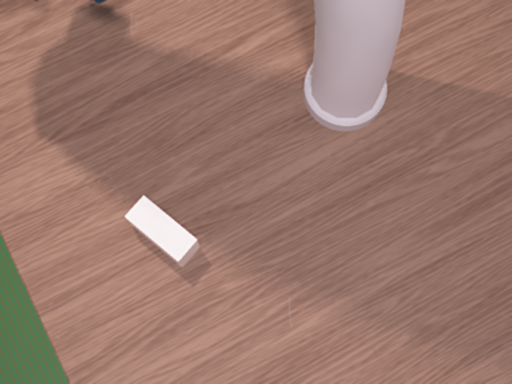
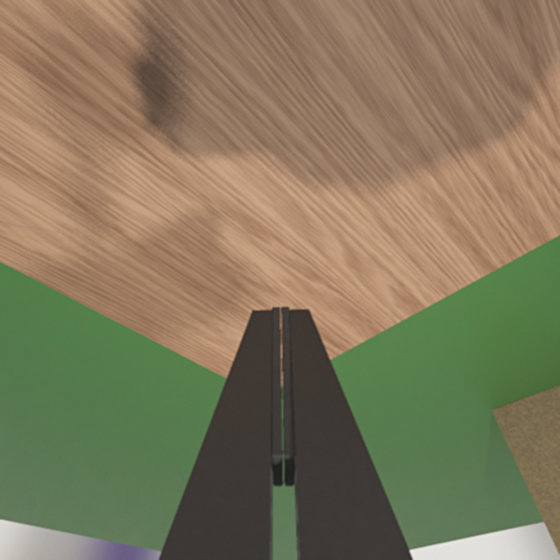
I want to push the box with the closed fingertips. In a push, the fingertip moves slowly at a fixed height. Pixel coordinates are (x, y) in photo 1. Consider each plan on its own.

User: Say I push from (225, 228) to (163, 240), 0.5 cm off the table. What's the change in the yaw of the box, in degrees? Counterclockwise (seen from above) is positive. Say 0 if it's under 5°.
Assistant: -51

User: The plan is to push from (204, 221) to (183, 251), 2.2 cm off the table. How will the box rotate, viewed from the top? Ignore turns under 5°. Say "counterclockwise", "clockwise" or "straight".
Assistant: clockwise

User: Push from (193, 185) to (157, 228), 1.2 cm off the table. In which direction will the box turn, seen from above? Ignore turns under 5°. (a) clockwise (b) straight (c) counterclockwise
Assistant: c

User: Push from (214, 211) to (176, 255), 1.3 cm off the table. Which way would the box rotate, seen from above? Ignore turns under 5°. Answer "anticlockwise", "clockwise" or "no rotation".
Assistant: clockwise

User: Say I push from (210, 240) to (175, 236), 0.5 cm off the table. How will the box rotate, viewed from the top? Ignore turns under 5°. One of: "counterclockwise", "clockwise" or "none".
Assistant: clockwise

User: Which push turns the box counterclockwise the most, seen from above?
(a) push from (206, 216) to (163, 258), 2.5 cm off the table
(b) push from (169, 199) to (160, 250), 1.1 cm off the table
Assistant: (b)

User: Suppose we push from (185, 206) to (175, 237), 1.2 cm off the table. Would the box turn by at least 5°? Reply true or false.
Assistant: true
